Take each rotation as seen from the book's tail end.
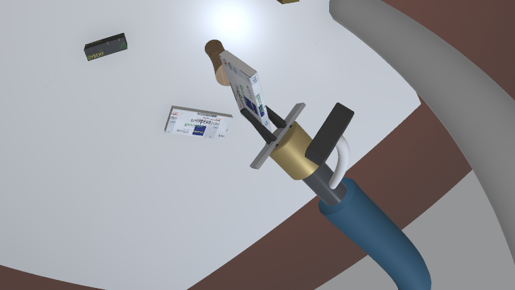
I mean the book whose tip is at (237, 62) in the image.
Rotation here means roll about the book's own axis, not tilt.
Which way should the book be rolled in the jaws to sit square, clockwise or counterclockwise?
clockwise
